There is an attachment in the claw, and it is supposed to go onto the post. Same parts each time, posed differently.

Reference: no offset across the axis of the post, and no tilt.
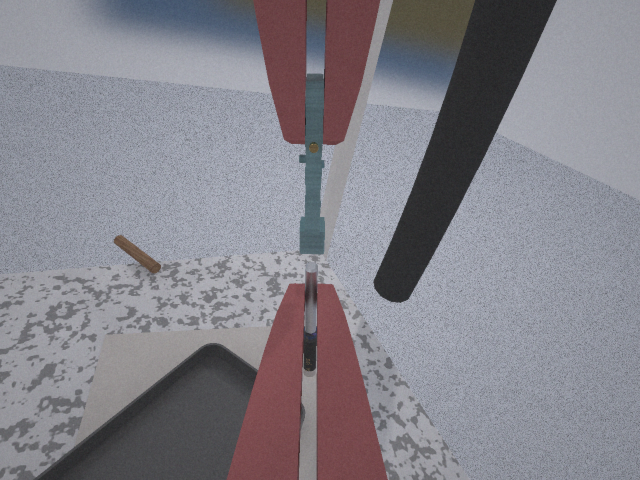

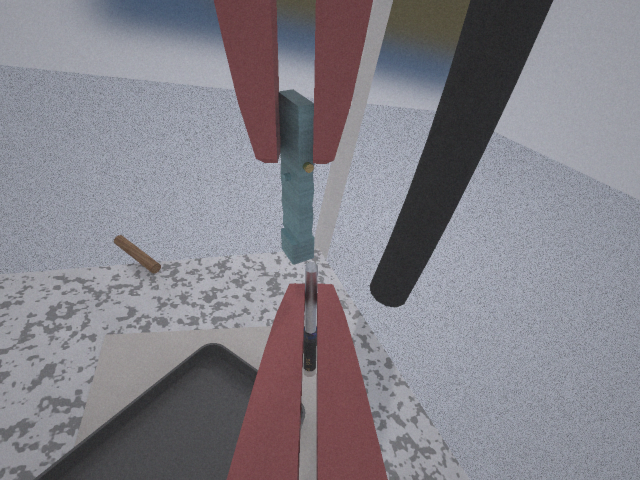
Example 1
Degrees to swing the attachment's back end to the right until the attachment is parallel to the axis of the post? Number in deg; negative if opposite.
0
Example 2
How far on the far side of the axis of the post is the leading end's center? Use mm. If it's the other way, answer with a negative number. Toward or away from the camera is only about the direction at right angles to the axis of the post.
0.9
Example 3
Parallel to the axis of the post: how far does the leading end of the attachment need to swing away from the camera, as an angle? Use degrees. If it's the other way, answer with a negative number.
-7
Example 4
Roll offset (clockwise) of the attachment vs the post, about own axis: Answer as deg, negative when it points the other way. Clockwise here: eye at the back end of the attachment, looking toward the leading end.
-29

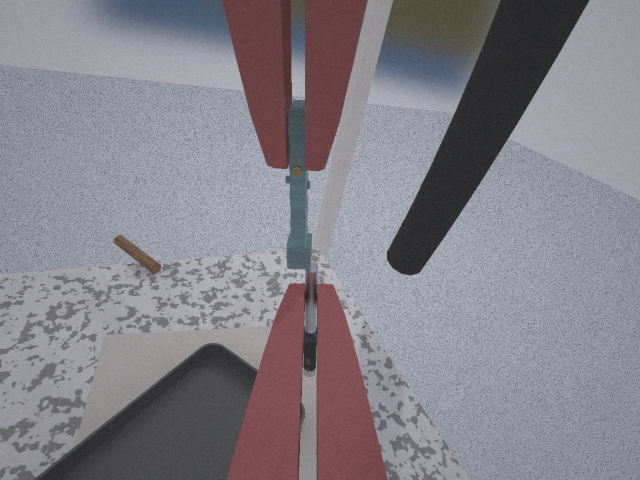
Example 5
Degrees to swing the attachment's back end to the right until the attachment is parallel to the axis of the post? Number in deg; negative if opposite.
0
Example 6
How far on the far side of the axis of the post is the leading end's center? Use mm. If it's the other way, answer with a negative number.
1.4
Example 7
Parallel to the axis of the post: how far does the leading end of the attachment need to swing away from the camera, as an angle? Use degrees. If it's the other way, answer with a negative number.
0
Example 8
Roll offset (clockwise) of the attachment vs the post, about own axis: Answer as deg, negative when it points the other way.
2

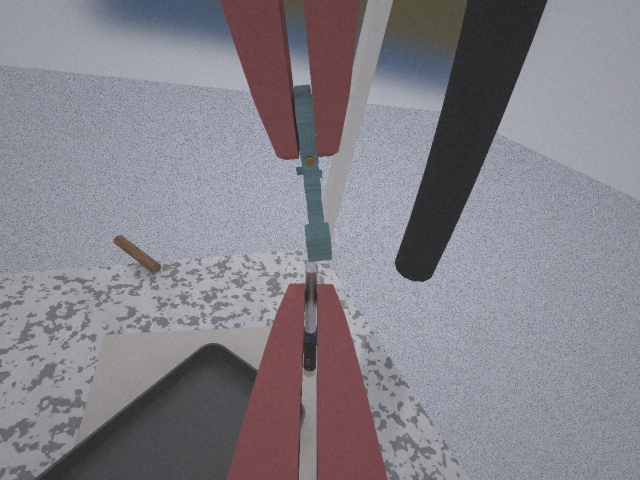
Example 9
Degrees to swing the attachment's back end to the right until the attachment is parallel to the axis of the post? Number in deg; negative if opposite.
6
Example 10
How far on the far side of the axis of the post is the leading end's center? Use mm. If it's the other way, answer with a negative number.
-0.2
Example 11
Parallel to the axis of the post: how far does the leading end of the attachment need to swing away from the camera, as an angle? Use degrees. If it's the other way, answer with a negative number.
-3
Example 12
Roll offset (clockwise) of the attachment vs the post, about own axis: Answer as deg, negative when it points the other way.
-3

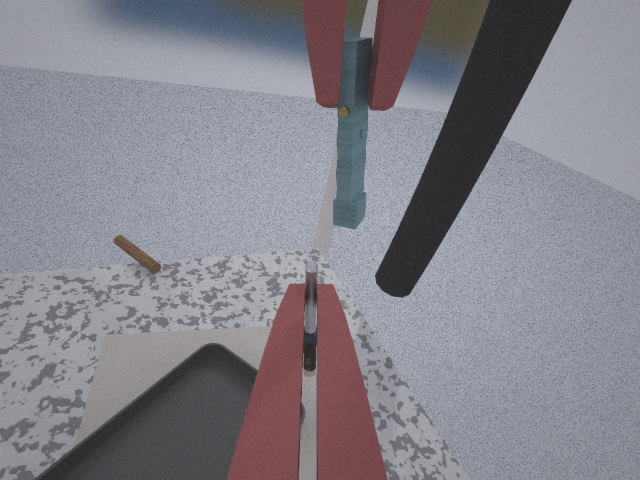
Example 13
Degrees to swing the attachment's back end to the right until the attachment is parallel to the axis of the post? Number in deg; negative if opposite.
2
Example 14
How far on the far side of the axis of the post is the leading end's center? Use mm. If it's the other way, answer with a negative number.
4.3
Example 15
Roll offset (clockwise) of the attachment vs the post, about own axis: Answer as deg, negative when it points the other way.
25

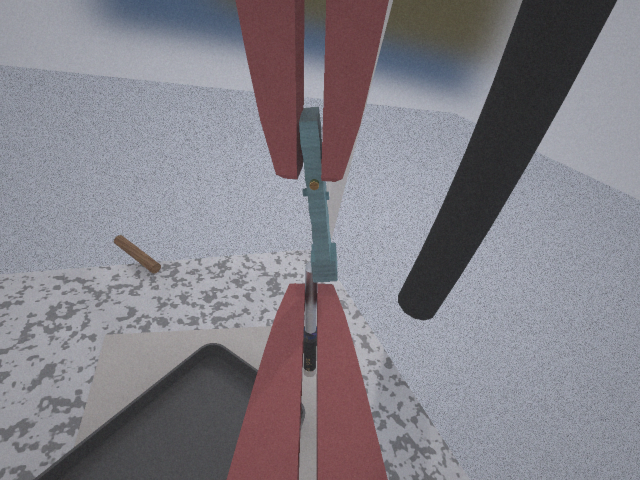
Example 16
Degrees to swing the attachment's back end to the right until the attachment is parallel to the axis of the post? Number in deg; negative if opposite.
7
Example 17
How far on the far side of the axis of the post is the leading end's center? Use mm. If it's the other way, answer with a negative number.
-6.4
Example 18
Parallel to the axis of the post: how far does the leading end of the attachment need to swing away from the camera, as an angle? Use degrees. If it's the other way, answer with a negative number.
-3
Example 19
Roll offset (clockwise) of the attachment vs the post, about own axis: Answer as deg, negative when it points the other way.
2

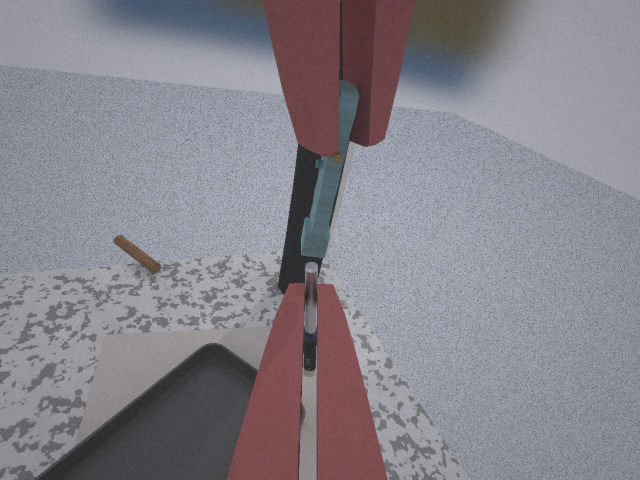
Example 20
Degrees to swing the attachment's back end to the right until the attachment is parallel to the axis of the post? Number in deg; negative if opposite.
-9
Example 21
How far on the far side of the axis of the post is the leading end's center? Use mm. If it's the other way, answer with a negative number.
0.0
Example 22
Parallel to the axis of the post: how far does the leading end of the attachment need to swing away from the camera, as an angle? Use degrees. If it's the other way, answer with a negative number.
-4
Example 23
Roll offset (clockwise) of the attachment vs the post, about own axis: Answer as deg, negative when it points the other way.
-2

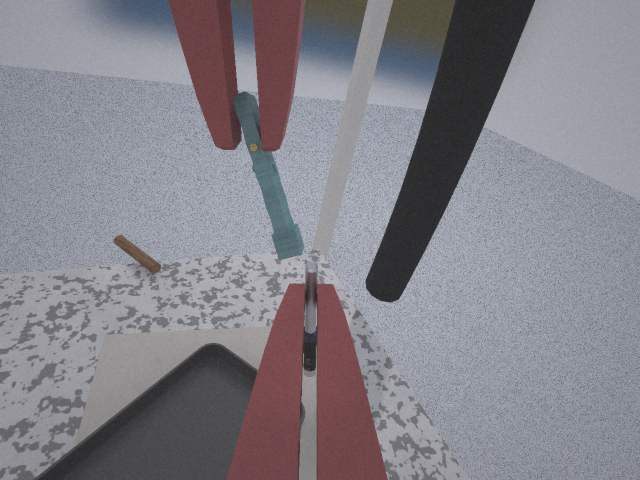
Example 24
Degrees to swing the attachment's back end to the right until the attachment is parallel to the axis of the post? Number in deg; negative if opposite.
16
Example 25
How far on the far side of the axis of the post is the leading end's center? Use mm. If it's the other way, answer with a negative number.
0.3
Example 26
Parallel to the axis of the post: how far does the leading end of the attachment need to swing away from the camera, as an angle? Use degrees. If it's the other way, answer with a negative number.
21
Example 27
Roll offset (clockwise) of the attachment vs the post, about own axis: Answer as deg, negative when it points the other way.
2
